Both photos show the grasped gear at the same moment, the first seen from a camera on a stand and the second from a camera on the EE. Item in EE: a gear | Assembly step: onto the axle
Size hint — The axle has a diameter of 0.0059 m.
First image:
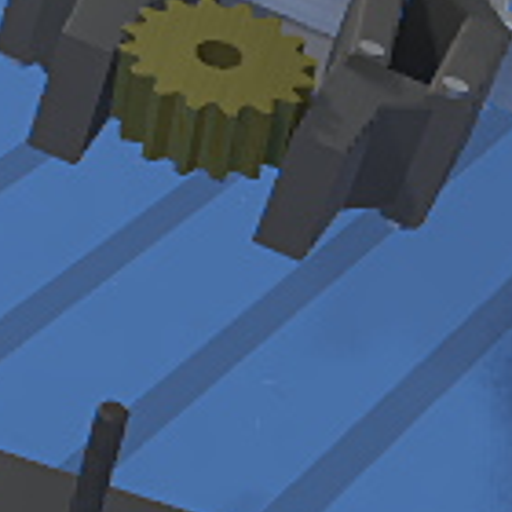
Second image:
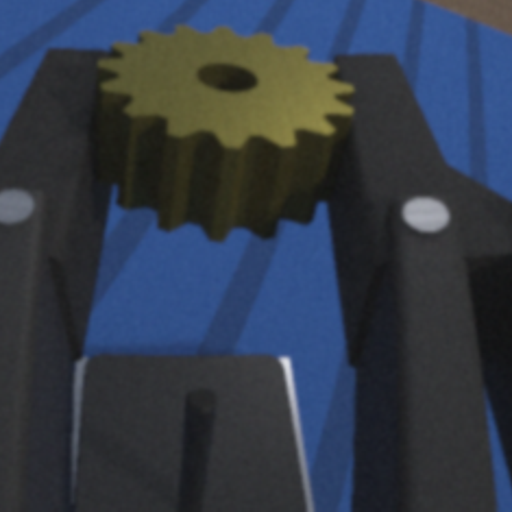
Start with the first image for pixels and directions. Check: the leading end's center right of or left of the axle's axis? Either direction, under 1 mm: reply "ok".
right
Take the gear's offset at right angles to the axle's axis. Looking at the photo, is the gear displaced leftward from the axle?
No
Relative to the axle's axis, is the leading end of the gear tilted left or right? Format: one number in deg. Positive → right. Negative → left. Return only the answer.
4
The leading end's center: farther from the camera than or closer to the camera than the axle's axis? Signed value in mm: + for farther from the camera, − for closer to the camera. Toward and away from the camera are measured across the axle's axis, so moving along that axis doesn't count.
1.7
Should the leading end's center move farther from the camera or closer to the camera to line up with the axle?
closer
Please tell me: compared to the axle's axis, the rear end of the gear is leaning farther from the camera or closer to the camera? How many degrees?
closer, 5°
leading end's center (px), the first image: x=206, y=120
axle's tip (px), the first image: x=113, y=408
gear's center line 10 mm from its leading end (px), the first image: x=216, y=69
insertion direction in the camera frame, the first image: [-0.28, 0.73, 0.62]
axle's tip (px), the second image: x=201, y=398
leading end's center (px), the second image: x=214, y=164
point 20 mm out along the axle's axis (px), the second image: x=207, y=336
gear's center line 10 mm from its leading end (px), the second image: x=224, y=97
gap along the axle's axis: 59.4 mm
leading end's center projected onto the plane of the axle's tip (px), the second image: x=194, y=406
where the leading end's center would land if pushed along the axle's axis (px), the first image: x=123, y=405
